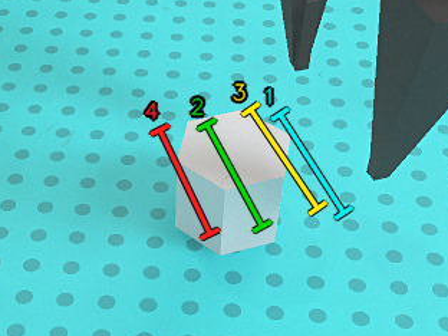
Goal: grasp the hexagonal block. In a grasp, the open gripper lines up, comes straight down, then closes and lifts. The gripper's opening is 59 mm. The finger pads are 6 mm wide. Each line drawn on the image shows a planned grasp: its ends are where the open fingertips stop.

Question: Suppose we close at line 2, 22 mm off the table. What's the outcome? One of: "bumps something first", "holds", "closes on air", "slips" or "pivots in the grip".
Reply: holds
